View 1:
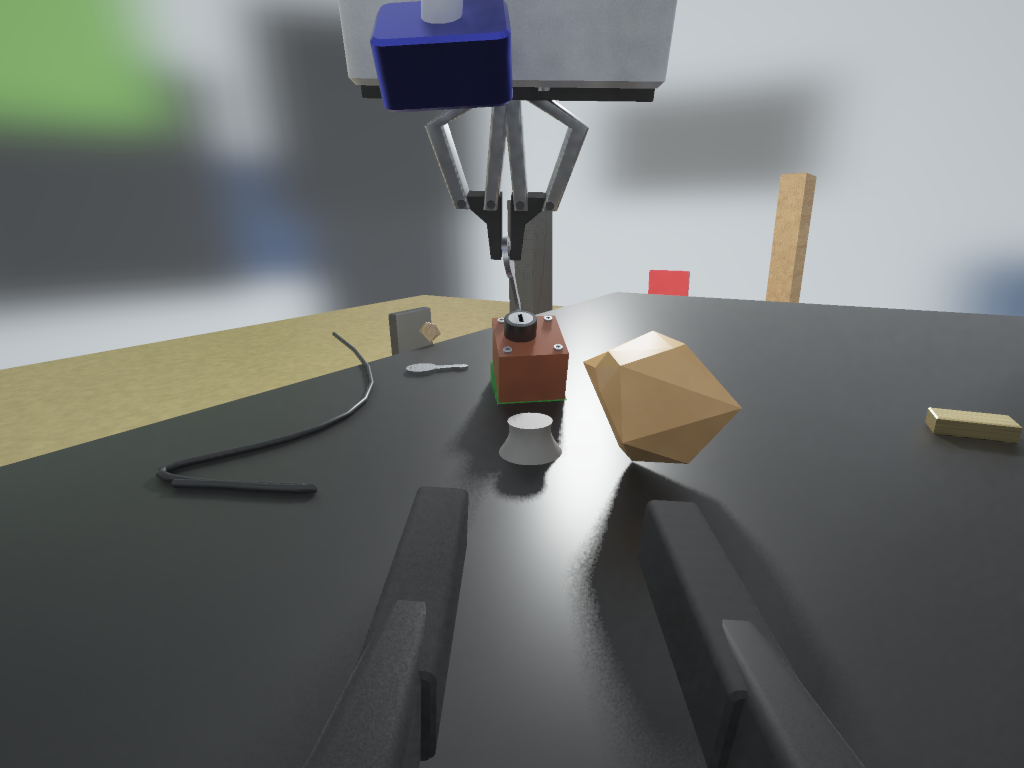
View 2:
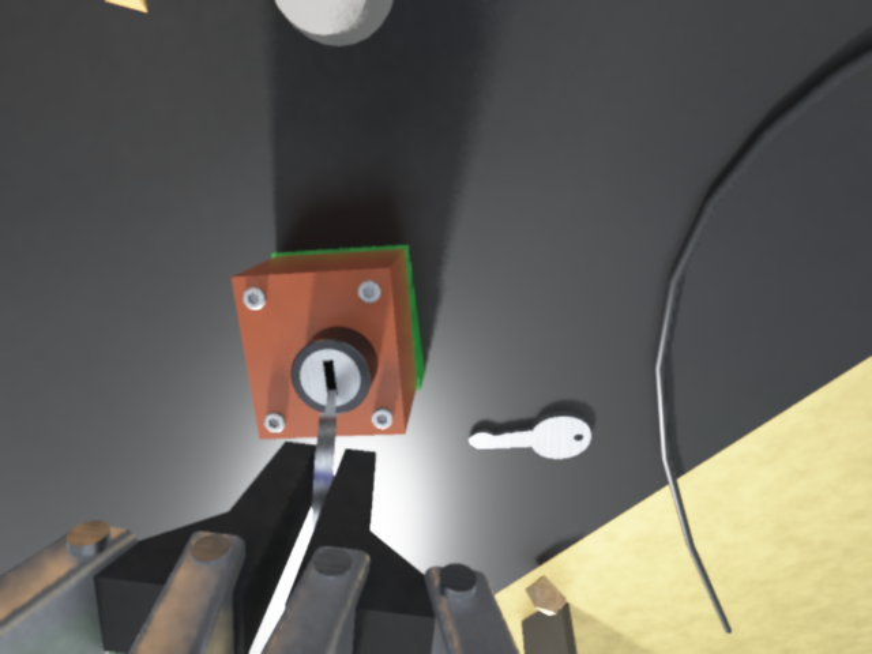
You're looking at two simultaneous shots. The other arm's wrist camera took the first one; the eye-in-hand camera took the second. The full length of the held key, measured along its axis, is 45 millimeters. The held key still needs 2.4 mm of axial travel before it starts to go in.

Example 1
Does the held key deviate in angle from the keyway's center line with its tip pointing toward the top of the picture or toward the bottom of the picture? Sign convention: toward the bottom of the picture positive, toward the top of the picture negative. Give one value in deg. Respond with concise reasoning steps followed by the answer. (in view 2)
Tip at [331, 402]
30 mm back along its center line: [325, 465]
If it were straight, that would be at [292, 469]
The difference has a component of 2.9 px toward the top of the picture
At about 4.77 px/mm, that's 2.9 / 4.77 = 0.6 mm
Its back end leans asin(0.6 / 30) = 1° that way, so its tip points toward the bottom of the picture
Answer: +1
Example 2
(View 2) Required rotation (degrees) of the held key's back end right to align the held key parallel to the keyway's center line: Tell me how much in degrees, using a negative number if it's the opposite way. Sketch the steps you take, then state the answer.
Tip at [331, 402]
30 mm back along its center line: [325, 465]
If it were straight, that would be at [292, 469]
The difference has a component of 32.5 px right
At about 5.28 px/mm, that's 32.5 / 5.28 = 6.2 mm
Its back end leans asin(6.2 / 30) = 12° that way, so its tip points left
Answer: -12
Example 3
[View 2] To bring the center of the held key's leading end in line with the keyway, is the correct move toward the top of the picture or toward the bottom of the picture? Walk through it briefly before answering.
Tip at [331, 402], keyway at [330, 378]
Gap along the axis ≈ 2.4 mm
Pushed straight in, it lands at [333, 398]
Its miss has a component of 20.6 px toward the bottom of the picture
Scale that way ≈ 3.85 px/mm
Offset = 20.6 / 3.85 = 5.4 mm
Answer: up
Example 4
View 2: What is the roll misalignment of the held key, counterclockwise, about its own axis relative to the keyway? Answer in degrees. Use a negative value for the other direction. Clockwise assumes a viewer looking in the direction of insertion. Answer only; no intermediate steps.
-10
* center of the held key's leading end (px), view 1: [519, 310]
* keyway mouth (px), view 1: [520, 318]
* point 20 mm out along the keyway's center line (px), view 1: [521, 286]
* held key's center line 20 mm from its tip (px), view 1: [513, 280]
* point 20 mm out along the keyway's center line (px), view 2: [306, 414]
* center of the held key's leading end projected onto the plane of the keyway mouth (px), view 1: [519, 313]
